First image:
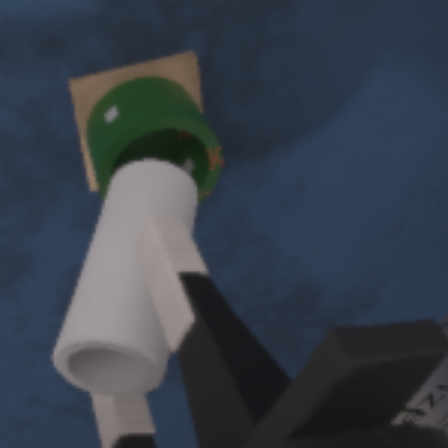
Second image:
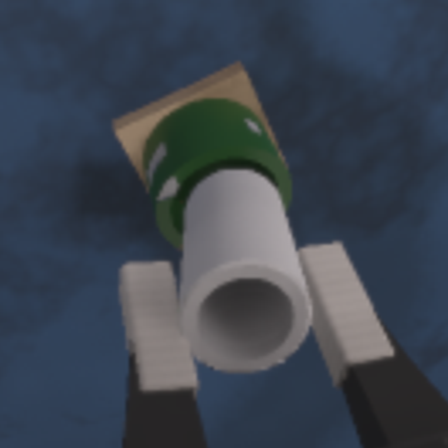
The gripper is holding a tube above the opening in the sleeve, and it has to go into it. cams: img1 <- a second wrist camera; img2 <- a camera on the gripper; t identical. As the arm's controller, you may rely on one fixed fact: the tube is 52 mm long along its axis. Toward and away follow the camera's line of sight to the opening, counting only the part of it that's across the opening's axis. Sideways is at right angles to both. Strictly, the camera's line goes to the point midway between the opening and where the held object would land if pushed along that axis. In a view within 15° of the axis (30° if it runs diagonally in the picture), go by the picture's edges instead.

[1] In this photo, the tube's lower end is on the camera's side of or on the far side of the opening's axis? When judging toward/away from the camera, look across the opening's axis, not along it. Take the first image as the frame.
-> Camera's side
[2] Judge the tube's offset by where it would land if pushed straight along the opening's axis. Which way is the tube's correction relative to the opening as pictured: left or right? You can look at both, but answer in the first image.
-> Right
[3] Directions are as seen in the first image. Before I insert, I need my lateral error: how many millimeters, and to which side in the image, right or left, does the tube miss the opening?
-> 3.6 mm, left
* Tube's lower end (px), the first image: (153, 193)
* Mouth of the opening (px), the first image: (160, 172)
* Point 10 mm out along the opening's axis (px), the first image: (169, 195)
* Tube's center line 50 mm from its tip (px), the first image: (109, 361)
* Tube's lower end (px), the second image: (233, 214)
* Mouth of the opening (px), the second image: (225, 203)
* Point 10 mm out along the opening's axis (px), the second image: (235, 229)
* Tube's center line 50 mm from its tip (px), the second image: (244, 314)
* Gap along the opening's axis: 9.4 mm
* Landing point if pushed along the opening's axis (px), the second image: (224, 190)
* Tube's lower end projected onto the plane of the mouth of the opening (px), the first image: (145, 172)
